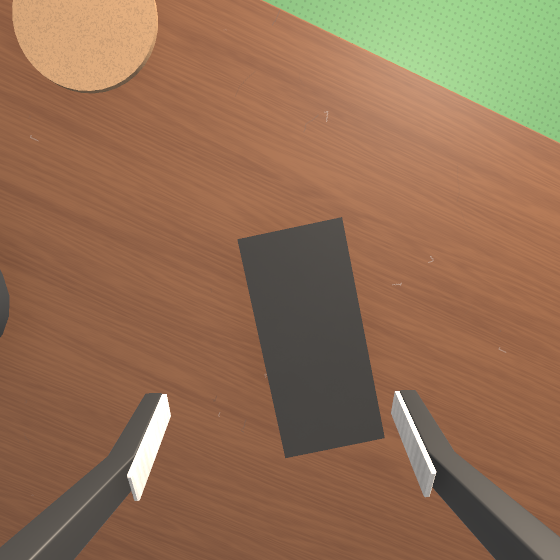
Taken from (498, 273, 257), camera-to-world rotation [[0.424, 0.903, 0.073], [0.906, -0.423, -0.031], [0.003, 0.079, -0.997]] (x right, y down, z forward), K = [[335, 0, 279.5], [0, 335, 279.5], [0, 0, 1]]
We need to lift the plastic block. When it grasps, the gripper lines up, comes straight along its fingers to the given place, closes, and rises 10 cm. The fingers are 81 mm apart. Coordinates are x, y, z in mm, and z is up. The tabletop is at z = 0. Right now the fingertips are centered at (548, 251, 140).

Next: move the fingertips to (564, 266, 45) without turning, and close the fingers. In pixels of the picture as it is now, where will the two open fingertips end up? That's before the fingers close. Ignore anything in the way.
(249, 350) and (374, 349)

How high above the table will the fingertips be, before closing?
45 mm

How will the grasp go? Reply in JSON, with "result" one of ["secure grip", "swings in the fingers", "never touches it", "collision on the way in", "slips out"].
{"result": "secure grip"}
